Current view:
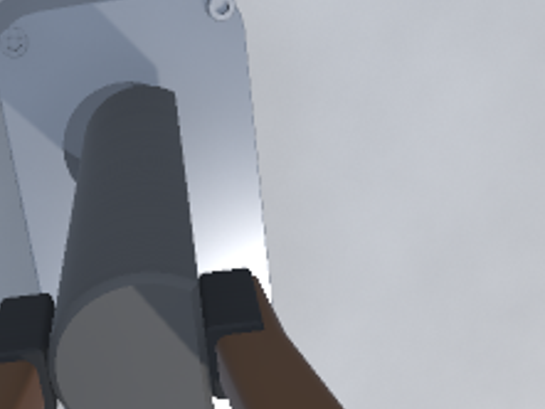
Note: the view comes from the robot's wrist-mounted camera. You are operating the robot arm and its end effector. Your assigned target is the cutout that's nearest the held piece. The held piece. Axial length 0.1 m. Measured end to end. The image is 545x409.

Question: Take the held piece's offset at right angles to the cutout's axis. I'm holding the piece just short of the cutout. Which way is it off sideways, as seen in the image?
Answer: Right.

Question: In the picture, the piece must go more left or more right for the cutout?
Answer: More left

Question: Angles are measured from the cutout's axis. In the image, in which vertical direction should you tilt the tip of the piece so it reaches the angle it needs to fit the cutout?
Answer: Down

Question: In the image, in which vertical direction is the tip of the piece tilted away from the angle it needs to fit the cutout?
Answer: Up

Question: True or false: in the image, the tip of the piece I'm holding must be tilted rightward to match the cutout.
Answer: False

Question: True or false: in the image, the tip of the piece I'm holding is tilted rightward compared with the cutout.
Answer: True
